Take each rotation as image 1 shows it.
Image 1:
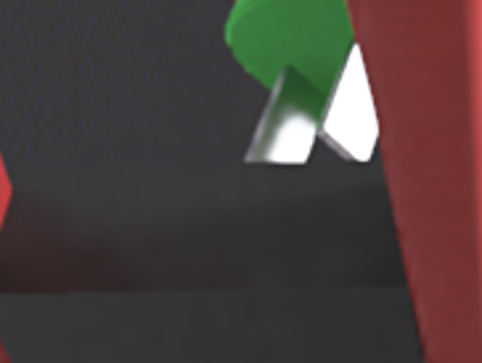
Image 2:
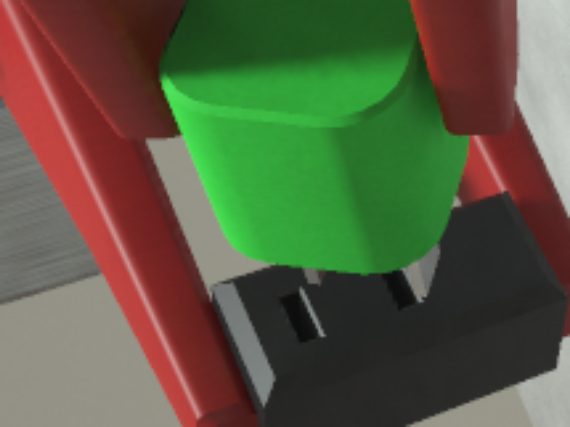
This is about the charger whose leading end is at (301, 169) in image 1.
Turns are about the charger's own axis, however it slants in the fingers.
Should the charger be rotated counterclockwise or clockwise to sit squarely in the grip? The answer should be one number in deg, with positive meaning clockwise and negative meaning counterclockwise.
+9

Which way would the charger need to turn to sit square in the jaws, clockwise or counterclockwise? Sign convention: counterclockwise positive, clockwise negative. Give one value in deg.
-9
